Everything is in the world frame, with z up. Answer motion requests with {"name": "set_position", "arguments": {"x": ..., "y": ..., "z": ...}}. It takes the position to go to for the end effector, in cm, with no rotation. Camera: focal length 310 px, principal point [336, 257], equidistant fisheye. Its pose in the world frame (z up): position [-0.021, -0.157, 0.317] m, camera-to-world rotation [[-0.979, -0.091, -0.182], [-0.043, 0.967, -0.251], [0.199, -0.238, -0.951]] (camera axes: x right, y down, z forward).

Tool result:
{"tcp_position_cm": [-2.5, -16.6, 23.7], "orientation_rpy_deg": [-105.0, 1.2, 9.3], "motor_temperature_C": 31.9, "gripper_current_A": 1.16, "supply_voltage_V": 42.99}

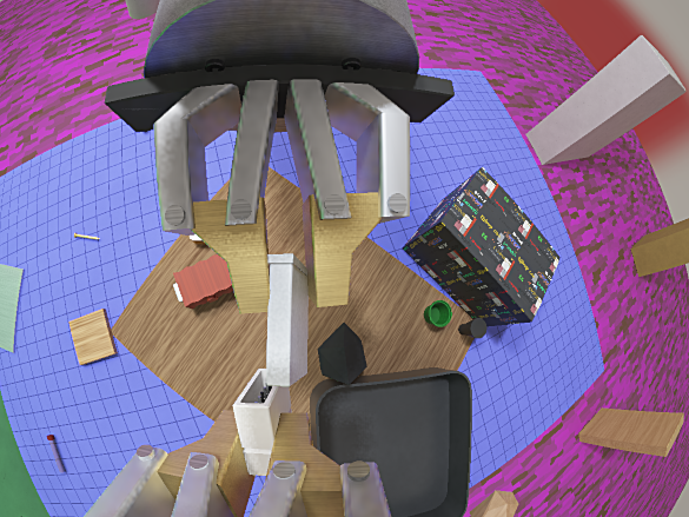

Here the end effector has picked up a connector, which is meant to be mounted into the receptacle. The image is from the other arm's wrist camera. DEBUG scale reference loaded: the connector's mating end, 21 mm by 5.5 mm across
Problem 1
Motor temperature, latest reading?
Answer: 31.9 C

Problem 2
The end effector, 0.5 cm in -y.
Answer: {"name": "set_position", "arguments": {"x": -2.5, "y": -17.1, "z": 23.7}}
